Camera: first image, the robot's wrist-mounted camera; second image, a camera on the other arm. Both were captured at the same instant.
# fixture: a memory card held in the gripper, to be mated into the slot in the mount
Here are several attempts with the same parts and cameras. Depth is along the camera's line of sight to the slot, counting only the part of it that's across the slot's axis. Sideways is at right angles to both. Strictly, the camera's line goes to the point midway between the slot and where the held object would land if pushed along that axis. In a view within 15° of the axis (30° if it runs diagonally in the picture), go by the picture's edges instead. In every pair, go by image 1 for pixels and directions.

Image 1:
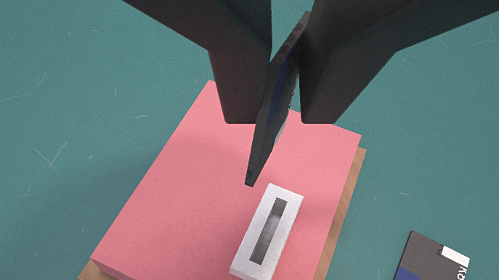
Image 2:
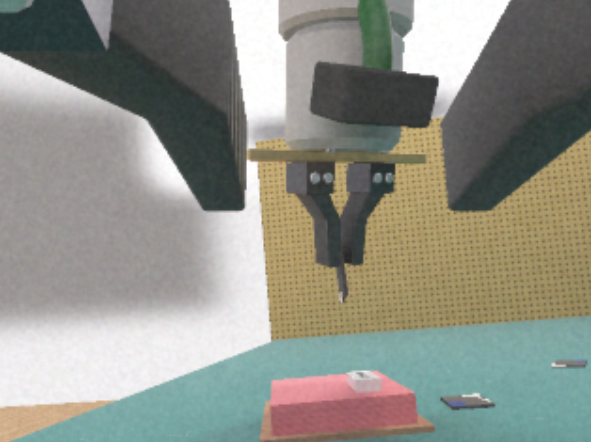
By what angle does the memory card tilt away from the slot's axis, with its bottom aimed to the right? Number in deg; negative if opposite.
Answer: 0
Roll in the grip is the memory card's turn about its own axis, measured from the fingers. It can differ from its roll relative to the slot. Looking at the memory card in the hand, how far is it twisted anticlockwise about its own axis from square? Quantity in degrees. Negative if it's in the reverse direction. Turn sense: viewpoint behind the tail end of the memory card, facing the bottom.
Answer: -24

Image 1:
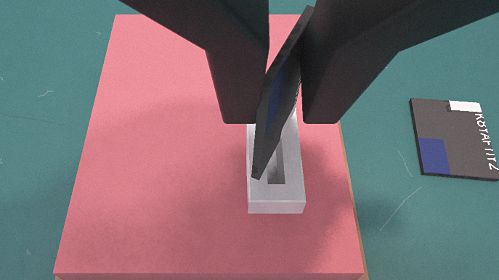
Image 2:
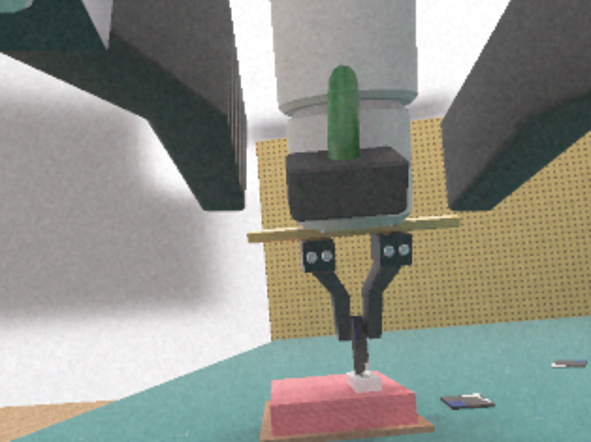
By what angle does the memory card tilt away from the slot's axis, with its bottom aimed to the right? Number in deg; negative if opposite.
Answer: 0
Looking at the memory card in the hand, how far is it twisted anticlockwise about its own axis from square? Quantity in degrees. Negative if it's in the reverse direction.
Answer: -26

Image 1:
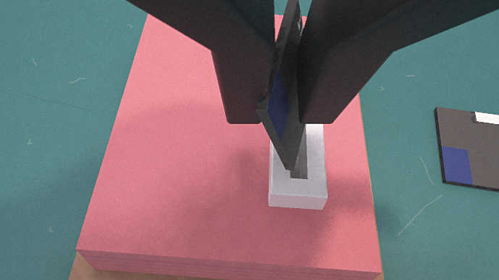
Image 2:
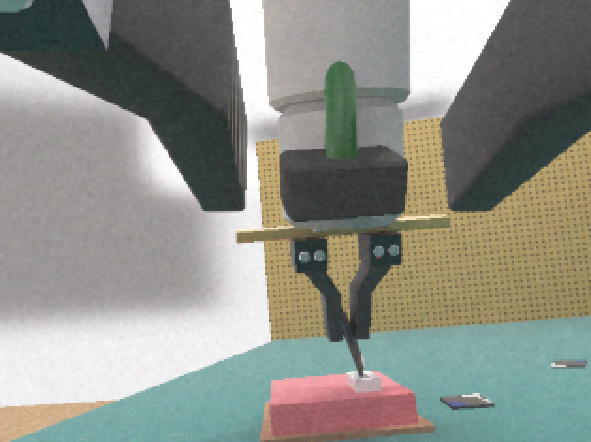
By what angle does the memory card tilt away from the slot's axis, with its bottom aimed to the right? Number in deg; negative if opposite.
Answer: 13
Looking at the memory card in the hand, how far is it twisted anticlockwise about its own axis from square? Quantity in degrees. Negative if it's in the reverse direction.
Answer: -17

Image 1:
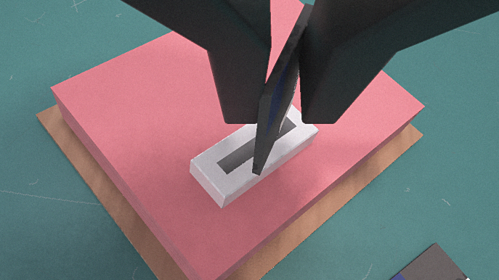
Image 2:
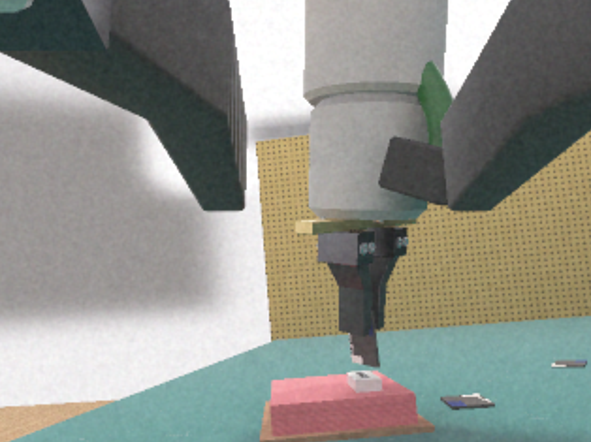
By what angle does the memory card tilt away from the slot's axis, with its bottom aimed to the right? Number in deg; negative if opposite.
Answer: 6
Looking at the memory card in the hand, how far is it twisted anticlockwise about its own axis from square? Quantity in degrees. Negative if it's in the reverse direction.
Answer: -24
